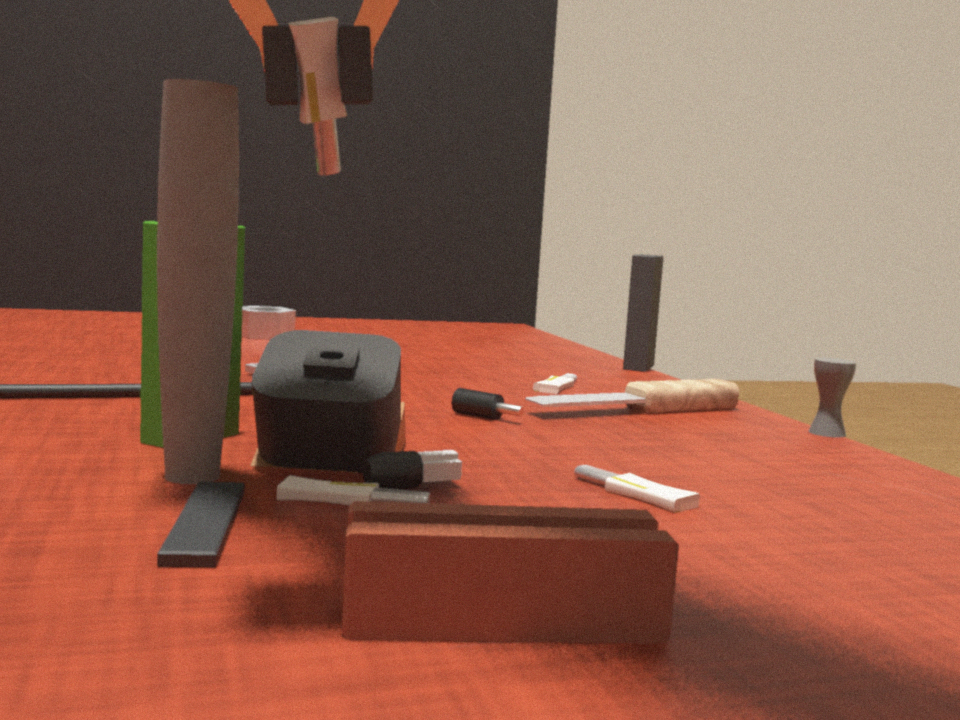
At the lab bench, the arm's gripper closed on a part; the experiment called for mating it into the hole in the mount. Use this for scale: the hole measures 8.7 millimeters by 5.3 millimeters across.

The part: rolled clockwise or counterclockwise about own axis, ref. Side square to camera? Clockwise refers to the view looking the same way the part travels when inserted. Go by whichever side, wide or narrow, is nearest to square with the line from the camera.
Counterclockwise

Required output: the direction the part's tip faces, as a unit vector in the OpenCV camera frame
[0.02, 0.85, 0.52]

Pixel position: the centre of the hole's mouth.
[331, 354]

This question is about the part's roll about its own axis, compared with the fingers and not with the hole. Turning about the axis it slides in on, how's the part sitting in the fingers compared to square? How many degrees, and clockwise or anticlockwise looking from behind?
21 degrees anticlockwise

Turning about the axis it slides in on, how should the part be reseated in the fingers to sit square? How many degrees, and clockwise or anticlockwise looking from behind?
21 degrees clockwise

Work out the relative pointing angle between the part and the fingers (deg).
20

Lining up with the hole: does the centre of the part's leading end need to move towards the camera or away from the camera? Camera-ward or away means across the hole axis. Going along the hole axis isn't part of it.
Towards

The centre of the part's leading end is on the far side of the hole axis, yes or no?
Yes

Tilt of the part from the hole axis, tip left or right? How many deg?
4° right

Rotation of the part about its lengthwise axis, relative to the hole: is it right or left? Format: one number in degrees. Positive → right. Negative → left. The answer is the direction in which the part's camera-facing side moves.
+33

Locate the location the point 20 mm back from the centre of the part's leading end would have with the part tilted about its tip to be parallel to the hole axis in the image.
[326, 114]

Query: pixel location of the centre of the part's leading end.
[329, 172]

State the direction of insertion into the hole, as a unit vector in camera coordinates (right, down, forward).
[-0.05, 0.84, 0.53]

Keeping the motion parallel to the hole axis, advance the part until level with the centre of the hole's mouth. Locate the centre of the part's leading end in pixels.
[335, 348]
